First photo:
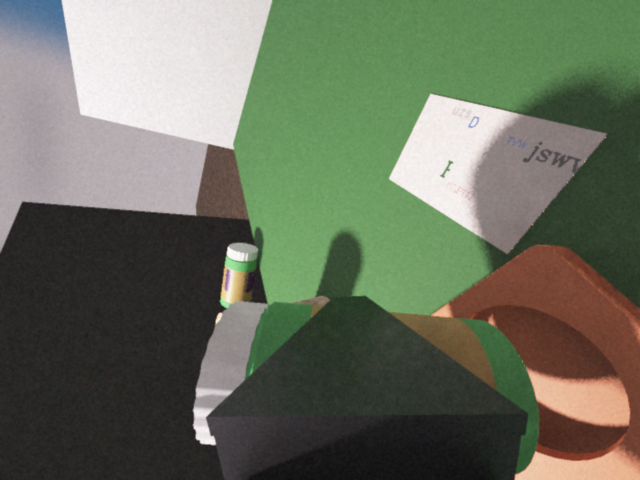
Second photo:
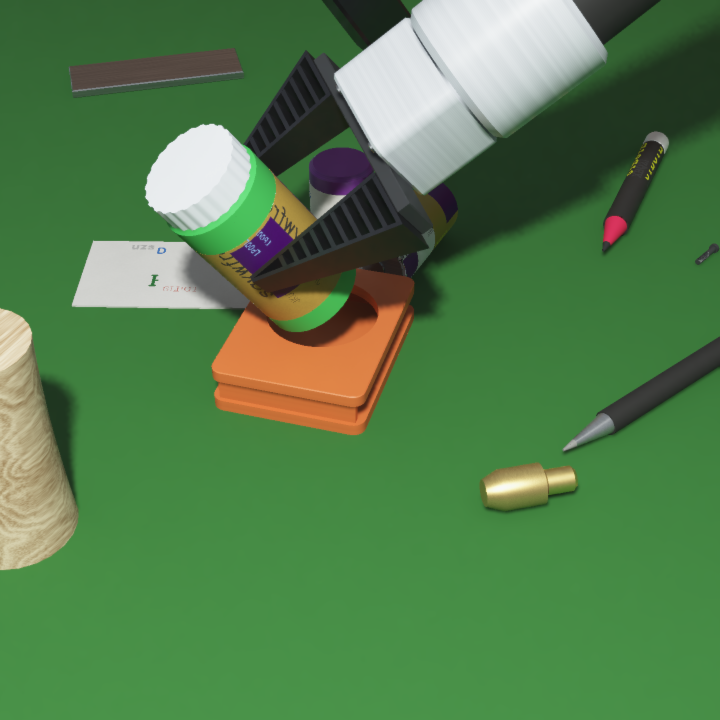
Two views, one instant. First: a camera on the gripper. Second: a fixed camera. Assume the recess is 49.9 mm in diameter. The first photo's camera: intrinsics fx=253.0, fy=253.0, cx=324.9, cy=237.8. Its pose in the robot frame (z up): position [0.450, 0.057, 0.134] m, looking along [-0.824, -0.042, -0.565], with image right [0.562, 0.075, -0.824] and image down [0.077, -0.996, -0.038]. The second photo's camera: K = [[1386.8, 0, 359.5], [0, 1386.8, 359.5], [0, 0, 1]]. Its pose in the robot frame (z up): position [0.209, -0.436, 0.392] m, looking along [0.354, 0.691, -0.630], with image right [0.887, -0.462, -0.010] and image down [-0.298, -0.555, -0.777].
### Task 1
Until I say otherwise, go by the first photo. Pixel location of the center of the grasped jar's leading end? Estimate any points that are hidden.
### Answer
[489, 387]
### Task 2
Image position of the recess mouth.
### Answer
[523, 375]
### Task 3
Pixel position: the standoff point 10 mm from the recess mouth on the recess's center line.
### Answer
[511, 383]
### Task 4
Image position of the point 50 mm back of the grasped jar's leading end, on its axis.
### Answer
[344, 374]
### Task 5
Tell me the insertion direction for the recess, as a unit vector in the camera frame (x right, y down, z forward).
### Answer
[0.82, 0.04, 0.57]
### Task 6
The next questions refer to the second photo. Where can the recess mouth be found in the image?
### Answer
[322, 312]
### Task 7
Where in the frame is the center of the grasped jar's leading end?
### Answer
[314, 290]
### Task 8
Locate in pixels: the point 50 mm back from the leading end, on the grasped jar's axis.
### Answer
[248, 226]
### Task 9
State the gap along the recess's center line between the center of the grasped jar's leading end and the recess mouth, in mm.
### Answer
15.4 mm
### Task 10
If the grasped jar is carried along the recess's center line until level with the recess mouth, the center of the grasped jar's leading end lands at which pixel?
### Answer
[315, 318]
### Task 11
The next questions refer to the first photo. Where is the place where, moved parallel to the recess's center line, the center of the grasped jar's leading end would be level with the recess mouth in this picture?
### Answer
[507, 375]
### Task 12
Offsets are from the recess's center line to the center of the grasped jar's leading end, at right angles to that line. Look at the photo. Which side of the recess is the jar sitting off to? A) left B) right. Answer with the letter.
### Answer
A
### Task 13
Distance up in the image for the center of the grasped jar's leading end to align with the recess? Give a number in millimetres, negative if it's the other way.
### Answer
1.9
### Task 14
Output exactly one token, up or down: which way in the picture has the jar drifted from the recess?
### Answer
down
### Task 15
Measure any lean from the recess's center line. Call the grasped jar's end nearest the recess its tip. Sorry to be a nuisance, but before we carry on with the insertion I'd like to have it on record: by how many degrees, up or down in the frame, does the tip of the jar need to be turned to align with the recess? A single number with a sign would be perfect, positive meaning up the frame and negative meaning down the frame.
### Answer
+5°
